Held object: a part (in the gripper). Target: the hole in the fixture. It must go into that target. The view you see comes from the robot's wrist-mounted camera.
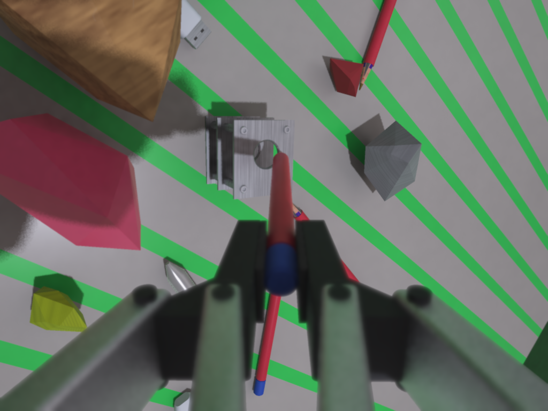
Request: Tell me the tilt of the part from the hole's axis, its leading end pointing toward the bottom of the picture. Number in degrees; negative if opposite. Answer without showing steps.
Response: -13
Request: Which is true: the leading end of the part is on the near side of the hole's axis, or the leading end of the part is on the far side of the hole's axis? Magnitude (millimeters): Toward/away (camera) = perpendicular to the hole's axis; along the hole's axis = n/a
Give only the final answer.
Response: 8.5 mm to the far side
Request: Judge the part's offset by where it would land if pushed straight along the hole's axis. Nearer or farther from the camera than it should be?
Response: farther
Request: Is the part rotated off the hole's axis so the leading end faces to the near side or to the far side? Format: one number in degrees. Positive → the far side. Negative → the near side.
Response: 28
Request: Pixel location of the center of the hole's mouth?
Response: [266, 154]
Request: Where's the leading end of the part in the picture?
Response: [280, 152]
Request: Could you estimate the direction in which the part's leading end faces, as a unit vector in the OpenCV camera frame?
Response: [0.02, -0.35, 0.94]
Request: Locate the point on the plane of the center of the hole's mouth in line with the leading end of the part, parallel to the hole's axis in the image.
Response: [280, 151]
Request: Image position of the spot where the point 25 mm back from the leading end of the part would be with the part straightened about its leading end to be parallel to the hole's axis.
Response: [304, 158]
